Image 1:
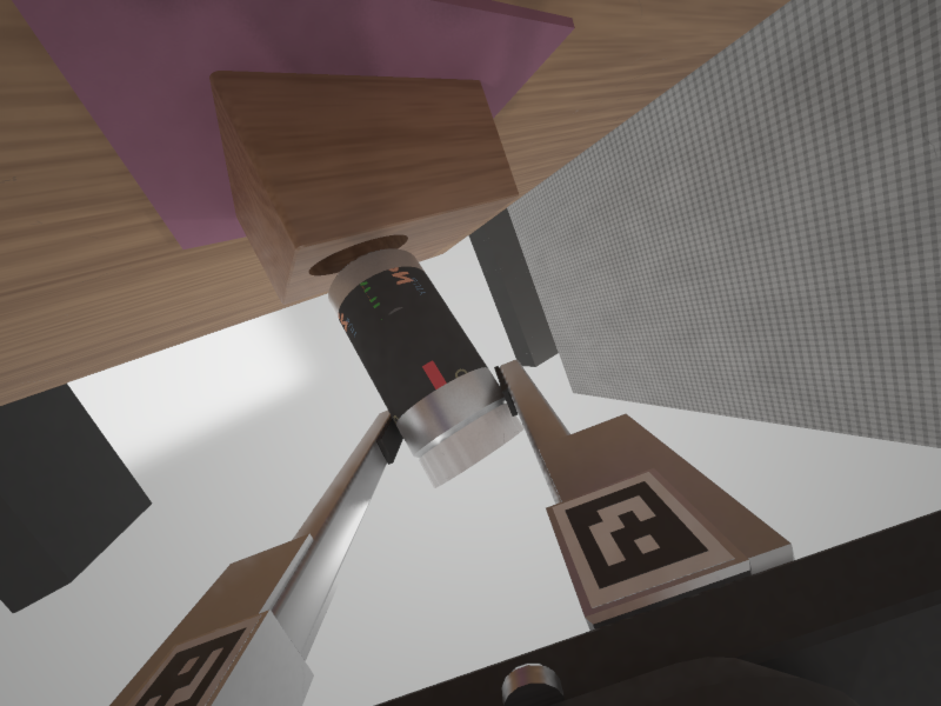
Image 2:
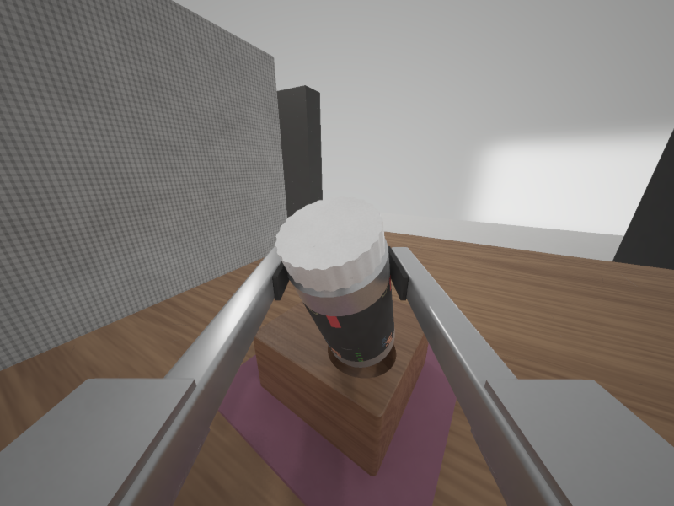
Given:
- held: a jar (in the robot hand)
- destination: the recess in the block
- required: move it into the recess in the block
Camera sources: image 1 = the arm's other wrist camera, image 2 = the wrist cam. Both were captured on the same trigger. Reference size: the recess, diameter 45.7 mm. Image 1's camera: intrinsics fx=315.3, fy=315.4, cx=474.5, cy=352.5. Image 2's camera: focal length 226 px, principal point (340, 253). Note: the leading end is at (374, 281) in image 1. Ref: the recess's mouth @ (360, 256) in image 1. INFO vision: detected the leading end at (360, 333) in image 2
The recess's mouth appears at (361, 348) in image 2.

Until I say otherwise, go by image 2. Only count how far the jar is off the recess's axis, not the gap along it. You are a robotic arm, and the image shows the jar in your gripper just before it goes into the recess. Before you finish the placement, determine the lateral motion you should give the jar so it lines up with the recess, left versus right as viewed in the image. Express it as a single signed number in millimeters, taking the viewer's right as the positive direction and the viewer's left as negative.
+0.9 mm
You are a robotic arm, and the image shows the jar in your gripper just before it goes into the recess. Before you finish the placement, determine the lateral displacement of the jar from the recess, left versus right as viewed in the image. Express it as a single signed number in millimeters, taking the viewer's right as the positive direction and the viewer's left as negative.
-0.9 mm
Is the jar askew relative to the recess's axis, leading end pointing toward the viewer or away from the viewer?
Away
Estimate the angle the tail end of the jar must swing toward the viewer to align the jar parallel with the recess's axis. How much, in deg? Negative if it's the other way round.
-26
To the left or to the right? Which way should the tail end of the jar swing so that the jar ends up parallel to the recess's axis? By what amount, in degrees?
Right, 9°
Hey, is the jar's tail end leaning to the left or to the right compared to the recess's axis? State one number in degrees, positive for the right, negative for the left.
-9
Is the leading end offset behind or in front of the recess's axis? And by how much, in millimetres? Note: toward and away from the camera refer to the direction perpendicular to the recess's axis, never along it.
Behind, 0.8 mm
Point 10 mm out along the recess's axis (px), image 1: (370, 277)
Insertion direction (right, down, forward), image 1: [-0.37, -0.91, -0.20]
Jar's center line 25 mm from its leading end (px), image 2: (354, 314)
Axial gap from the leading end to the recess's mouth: 12.1 mm
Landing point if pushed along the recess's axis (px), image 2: (360, 347)
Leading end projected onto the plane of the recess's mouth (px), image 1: (362, 255)
